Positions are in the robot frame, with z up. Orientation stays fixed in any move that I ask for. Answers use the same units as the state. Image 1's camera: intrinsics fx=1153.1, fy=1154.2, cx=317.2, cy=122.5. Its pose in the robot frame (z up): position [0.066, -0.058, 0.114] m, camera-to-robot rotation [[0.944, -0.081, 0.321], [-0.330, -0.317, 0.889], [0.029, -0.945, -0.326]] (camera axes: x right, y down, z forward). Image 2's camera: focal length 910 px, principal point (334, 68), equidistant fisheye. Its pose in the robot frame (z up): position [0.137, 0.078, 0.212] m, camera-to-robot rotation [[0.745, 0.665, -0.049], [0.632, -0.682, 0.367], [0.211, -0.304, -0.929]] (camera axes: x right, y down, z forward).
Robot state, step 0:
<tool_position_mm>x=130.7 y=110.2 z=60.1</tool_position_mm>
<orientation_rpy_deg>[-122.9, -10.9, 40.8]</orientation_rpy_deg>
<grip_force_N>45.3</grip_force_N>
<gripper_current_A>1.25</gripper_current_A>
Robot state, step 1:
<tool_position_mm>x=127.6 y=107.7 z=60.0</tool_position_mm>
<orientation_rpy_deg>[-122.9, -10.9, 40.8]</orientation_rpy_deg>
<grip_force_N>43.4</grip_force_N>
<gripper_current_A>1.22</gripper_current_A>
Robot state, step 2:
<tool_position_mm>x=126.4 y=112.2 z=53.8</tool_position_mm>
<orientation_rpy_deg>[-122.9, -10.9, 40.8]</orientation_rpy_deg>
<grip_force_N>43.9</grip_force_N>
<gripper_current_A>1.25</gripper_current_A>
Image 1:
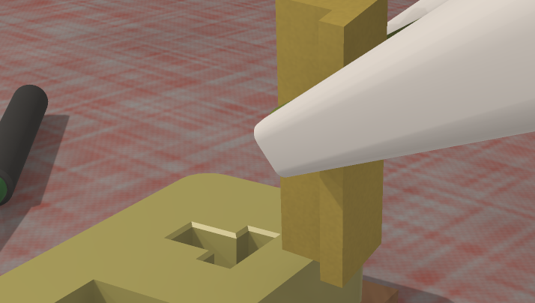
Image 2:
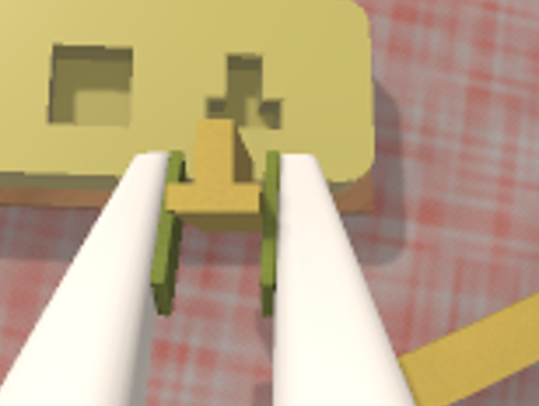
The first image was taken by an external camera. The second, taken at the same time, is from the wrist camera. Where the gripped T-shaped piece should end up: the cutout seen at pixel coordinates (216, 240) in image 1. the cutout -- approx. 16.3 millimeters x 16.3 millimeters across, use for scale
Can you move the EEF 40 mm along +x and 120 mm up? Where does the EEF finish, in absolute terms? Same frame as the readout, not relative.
x=166.4 y=112.2 z=173.8
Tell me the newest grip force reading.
43.9 N
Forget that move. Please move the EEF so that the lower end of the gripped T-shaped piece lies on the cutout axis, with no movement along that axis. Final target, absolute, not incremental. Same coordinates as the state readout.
x=111.5 y=131.6 z=53.8
